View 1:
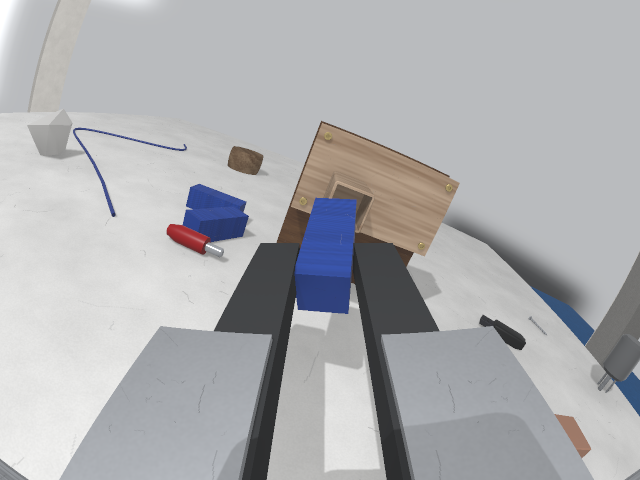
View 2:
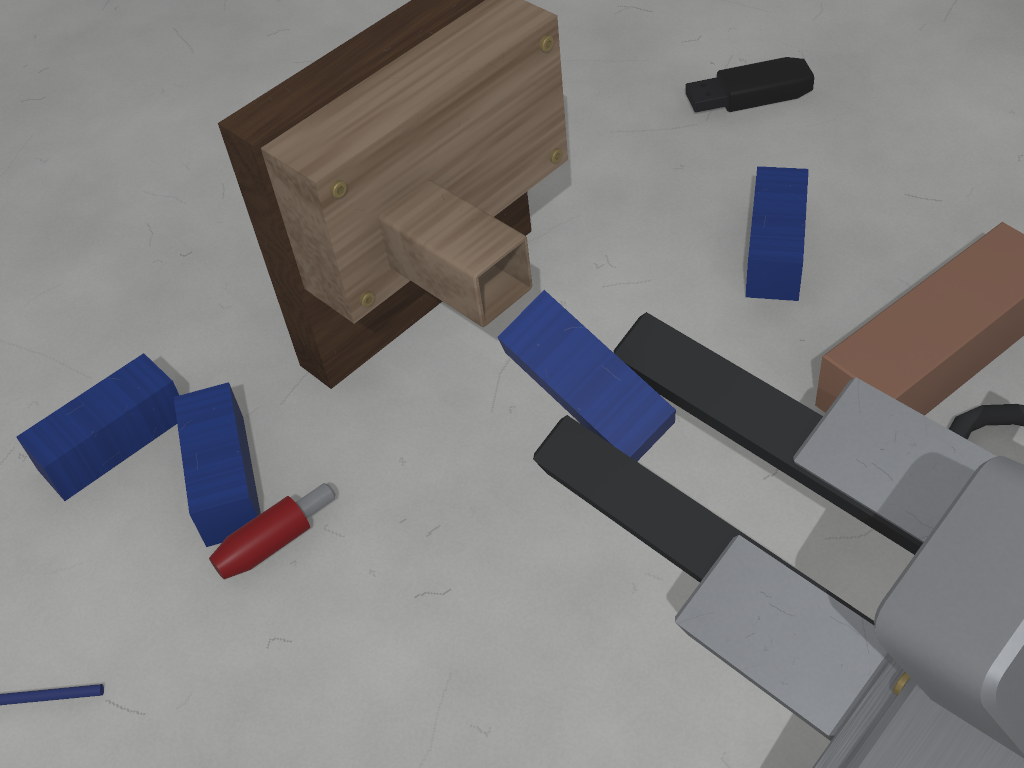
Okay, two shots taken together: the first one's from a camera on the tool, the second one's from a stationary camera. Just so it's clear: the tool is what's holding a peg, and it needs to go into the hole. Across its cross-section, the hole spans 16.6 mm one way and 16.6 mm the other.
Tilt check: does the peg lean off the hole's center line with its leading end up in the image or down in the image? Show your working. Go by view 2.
Leading end at [524, 322]
30 mm back along its center line: [612, 403]
If it were straight, that would be at [616, 380]
The difference has a component of 22.2 px down in the image
At about 4.2 px/mm, that's 22.2 / 4.2 = 5.3 mm
Its tail end leans asin(5.3 / 30) = 10° that way, so its leading end points up in the image
=> up
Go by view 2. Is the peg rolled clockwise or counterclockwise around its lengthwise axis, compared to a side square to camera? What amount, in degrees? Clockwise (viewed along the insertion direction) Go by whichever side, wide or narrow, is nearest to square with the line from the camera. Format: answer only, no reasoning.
clockwise, 7°
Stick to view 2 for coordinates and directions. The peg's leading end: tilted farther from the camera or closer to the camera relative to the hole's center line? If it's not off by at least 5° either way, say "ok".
closer
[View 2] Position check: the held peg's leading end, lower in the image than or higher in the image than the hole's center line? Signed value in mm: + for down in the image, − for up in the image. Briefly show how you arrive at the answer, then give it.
Leading end at [524, 322], hole at [504, 282]
Gap along the axis ≈ 11.4 mm
Pushed straight in, it lands at [491, 301]
Its miss has a component of 22.8 px down in the image
Scale that way ≈ 3.98 px/mm
Offset = 22.8 / 3.98 = 5.7 mm
=> 5.7
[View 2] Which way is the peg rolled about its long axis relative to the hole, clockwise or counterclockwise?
counterclockwise
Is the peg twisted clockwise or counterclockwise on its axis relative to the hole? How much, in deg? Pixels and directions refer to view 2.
counterclockwise, 21°
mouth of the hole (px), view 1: [348, 207]
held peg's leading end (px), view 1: [335, 215]
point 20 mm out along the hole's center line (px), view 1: [351, 220]
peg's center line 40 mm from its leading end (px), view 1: [323, 287]
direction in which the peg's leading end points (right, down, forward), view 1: [0.12, -0.60, 0.79]
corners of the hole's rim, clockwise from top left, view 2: [478, 277], [524, 240], [530, 287], [485, 324]
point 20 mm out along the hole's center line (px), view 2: [563, 319]
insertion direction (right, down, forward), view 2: [-0.72, -0.49, 0.50]
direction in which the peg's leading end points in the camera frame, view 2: [-0.71, -0.67, 0.23]
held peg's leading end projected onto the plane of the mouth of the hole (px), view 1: [335, 208]
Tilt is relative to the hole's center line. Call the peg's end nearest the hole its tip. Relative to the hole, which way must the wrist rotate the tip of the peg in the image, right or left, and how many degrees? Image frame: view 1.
Left, 7 degrees
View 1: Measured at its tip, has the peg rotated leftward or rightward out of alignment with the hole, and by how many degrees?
Rightward, 7°
